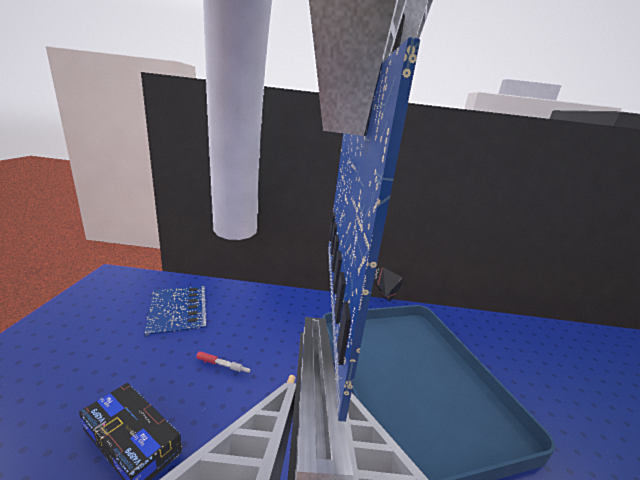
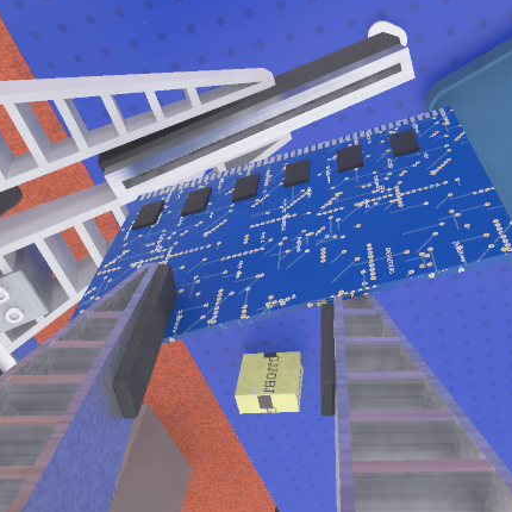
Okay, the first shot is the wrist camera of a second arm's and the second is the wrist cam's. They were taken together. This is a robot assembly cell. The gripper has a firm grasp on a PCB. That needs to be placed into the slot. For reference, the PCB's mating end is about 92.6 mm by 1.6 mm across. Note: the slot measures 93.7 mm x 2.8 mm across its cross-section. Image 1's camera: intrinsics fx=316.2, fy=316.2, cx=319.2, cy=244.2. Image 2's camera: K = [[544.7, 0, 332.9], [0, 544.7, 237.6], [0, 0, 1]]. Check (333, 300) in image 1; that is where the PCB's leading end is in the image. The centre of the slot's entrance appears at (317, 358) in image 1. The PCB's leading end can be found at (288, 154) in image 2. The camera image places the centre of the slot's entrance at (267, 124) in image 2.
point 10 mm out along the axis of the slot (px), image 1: (320, 329)
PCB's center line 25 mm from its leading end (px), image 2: (283, 199)
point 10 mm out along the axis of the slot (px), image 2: (275, 133)
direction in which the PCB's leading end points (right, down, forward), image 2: [-0.02, -0.57, 0.82]
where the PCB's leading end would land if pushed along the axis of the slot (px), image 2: (271, 134)
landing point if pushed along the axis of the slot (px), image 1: (327, 359)
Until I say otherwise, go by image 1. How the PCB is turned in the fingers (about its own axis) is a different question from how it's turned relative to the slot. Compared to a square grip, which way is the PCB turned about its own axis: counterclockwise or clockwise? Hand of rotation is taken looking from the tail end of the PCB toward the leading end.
counterclockwise
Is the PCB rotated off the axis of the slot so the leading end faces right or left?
left
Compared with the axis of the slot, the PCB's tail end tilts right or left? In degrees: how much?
2.2 degrees right
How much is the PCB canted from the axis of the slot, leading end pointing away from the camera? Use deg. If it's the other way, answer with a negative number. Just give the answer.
18.8
